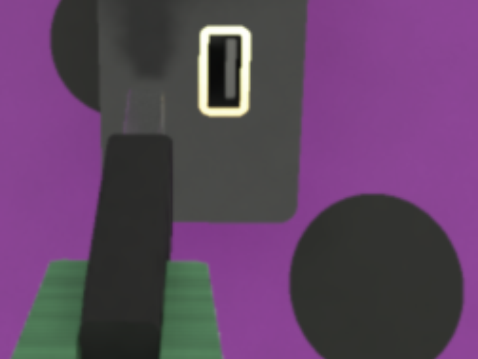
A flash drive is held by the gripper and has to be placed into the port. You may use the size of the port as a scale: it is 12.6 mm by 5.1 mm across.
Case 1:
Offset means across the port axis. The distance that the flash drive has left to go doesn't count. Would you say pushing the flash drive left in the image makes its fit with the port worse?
Yes
